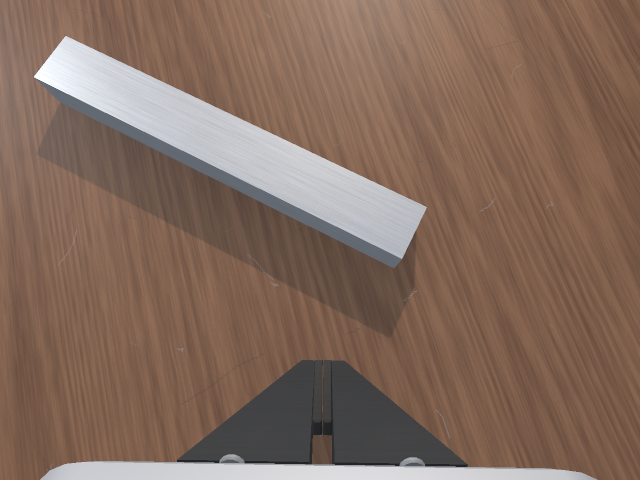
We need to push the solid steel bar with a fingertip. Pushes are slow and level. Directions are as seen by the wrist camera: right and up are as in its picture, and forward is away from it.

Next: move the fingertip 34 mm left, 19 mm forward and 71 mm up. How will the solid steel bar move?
It slides, and turns counterclockwise by about 10° (seen from above).

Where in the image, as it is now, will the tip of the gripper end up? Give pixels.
(228, 152)
